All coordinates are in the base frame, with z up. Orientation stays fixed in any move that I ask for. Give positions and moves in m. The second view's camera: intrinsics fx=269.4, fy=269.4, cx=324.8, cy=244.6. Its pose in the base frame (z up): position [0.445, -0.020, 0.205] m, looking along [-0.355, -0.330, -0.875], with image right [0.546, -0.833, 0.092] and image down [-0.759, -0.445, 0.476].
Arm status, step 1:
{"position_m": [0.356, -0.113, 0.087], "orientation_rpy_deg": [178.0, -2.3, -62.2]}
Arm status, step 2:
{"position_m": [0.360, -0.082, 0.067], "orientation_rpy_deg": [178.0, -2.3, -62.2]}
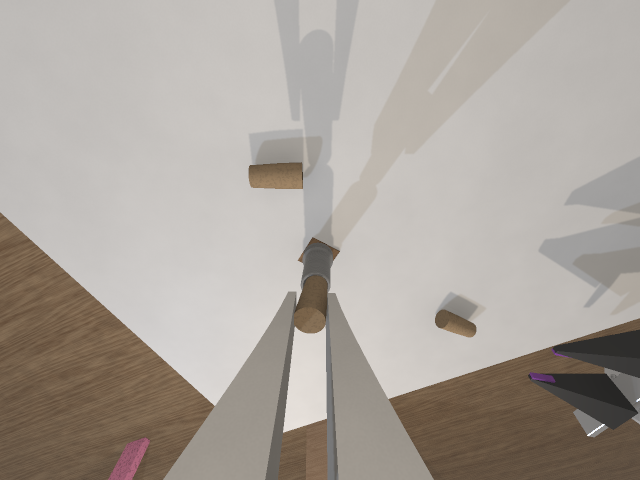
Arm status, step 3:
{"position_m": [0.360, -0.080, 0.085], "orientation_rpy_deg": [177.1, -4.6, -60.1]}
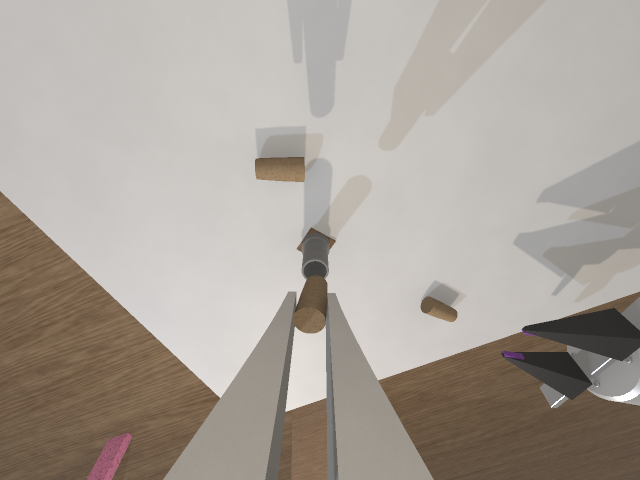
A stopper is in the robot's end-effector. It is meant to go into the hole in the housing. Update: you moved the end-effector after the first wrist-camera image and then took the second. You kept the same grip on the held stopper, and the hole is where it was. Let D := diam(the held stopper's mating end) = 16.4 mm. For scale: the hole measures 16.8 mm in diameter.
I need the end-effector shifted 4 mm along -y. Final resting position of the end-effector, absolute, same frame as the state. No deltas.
[0.360, -0.084, 0.085]

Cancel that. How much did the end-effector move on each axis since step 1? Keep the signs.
[0.004, 0.033, -0.002]
